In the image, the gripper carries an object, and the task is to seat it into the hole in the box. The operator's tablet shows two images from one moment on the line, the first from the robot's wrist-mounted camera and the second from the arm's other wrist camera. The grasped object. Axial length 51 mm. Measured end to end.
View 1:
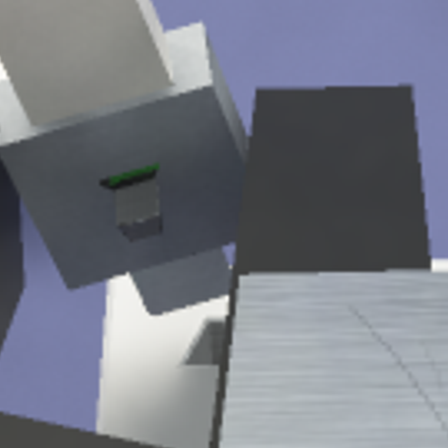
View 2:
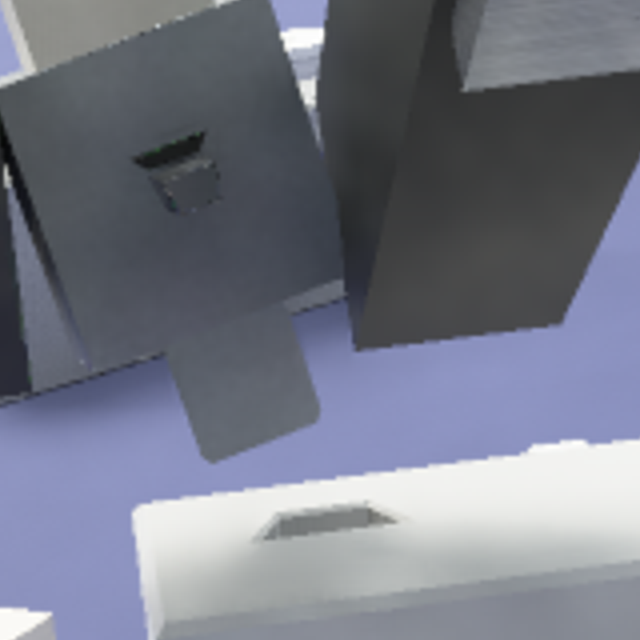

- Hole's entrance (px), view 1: [239, 340]
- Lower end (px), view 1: [194, 291]
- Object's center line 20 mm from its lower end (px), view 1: [125, 139]
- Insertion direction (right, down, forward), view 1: [0.00, 0.71, 0.70]
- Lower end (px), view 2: [259, 439]
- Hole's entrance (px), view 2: [327, 518]
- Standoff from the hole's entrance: 5.3 mm
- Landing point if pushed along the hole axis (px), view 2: [267, 518]
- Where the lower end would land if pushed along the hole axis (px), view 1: [198, 325]

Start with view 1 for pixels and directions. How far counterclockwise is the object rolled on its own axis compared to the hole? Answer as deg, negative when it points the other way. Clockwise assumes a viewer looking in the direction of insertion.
9

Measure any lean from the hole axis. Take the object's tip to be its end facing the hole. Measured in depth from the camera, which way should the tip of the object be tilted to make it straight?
Away from the camera

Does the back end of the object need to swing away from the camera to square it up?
No

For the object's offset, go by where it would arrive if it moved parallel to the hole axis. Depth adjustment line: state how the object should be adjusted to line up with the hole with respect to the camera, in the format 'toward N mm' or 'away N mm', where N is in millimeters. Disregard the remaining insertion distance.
toward 2.0 mm

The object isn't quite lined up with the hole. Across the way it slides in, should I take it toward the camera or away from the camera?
toward

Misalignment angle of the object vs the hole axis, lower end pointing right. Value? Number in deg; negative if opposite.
12

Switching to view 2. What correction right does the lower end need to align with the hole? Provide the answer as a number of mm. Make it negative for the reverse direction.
3.8
